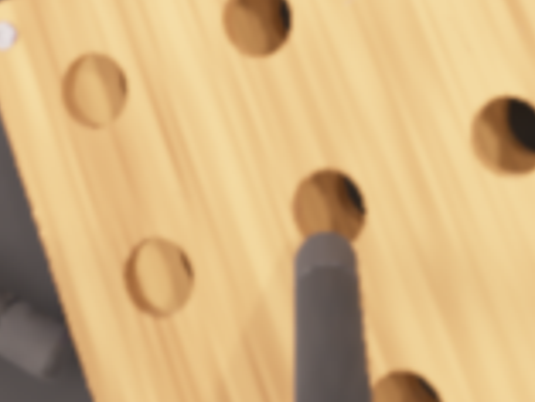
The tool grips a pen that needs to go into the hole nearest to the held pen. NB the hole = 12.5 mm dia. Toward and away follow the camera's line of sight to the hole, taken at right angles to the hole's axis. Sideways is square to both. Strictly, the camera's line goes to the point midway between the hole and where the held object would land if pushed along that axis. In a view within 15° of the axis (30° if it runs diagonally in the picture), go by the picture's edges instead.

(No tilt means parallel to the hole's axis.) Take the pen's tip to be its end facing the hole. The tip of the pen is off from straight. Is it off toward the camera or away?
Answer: away
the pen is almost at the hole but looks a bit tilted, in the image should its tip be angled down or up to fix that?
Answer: its tip should be angled down.
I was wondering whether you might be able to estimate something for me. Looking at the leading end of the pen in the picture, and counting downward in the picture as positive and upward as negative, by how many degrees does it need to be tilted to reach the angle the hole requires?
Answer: +19°
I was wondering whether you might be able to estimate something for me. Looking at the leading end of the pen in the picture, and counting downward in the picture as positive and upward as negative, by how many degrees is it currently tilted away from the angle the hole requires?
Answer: -19°
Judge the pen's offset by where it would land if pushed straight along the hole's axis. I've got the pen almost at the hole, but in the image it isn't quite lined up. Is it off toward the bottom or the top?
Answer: bottom
